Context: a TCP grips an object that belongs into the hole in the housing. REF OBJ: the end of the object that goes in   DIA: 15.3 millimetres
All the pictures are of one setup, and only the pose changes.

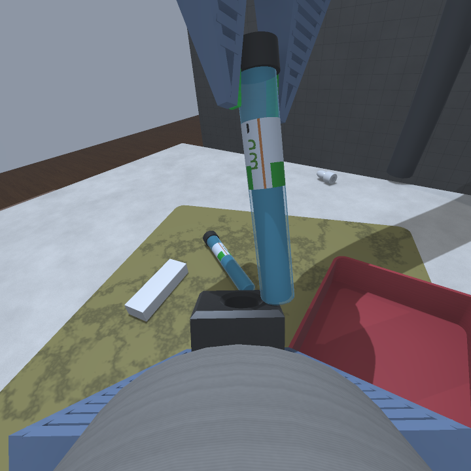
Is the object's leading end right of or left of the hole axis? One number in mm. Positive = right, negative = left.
16.7
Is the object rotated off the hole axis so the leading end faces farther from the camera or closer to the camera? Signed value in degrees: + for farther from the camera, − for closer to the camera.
6
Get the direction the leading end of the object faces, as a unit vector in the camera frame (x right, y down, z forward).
[0.13, 0.96, 0.23]

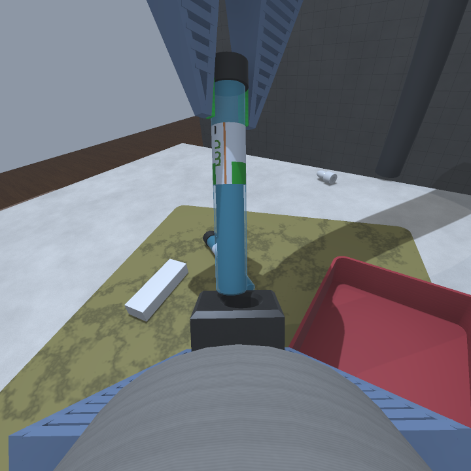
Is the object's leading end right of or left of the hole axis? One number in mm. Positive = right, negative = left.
-4.6
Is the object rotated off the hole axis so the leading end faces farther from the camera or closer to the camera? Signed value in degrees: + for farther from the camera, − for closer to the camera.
0
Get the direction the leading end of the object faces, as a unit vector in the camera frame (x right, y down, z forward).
[0.02, 0.99, 0.14]

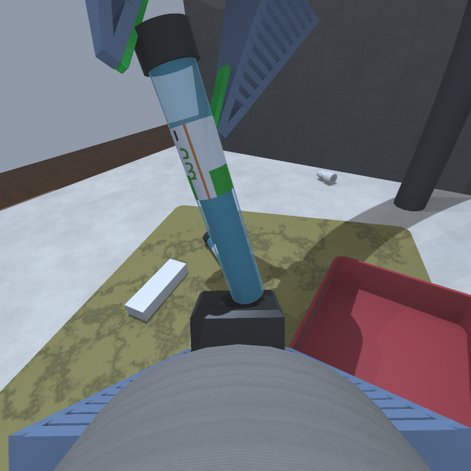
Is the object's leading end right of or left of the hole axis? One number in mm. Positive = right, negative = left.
3.2
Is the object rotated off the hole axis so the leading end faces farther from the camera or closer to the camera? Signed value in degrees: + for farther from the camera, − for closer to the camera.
19
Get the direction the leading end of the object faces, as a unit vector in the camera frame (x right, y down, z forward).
[0.28, 0.86, 0.42]

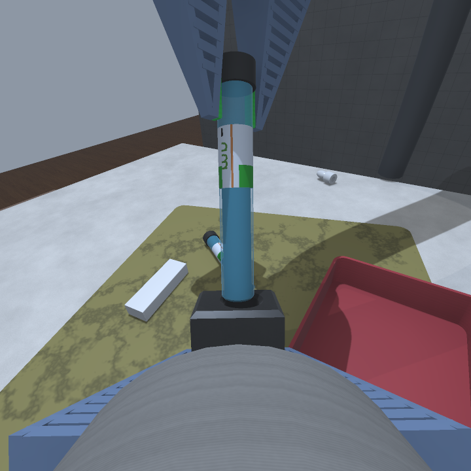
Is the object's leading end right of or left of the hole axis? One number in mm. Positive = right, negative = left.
-1.7
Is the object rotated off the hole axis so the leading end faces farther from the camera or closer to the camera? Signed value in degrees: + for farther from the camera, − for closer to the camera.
0
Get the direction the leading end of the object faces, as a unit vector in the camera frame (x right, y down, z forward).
[0.02, 0.99, 0.14]

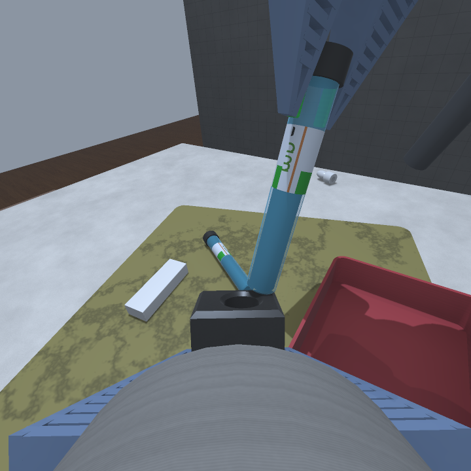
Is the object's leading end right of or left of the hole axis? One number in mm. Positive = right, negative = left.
9.5
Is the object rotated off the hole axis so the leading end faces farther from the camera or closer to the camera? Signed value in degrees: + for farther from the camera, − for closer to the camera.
13
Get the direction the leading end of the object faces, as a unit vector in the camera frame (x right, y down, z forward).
[-0.20, 0.91, 0.36]

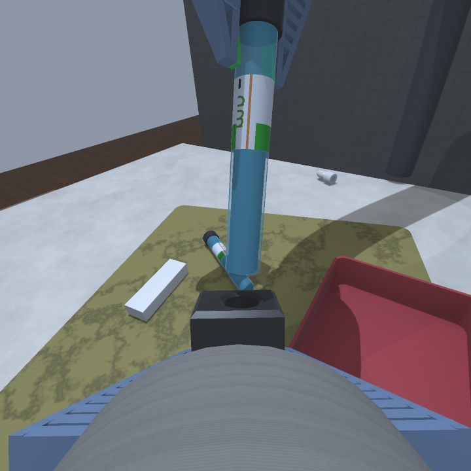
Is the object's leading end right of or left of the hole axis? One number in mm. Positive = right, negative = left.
0.6
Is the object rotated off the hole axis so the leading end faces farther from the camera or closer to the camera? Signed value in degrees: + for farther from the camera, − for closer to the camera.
4
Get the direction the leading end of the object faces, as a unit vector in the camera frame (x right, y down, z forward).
[-0.05, 0.98, 0.20]

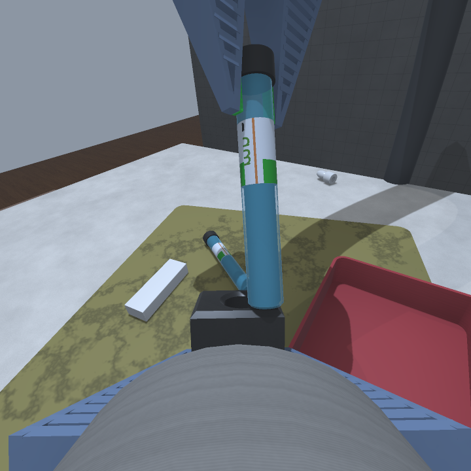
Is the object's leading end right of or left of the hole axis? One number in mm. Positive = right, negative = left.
10.9
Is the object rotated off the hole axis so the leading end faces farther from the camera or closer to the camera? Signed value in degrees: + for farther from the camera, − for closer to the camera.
-5
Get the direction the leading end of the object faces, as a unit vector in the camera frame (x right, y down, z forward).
[0.06, 1.00, 0.05]
